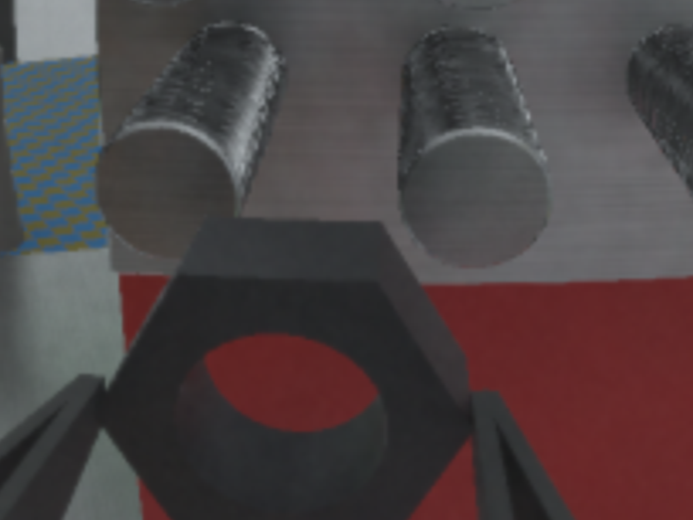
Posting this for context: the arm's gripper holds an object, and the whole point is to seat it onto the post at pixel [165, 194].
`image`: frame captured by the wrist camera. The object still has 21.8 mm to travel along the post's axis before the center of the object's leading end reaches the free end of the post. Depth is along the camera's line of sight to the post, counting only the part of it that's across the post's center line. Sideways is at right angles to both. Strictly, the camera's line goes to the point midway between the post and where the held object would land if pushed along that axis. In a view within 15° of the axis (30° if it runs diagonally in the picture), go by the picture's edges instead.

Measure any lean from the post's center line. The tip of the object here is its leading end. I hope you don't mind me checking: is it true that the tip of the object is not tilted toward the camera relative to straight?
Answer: Yes

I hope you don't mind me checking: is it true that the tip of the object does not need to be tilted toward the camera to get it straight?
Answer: No

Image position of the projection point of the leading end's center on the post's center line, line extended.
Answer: (125, 265)

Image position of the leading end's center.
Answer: (296, 352)

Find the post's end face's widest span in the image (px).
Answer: 143 px

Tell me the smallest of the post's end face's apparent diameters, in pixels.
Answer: 127 px

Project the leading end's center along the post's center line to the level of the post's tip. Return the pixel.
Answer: (311, 270)

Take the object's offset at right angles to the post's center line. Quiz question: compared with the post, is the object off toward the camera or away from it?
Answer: Away from it

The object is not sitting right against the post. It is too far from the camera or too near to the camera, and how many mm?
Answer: Too far from the camera, by 3.1 mm.
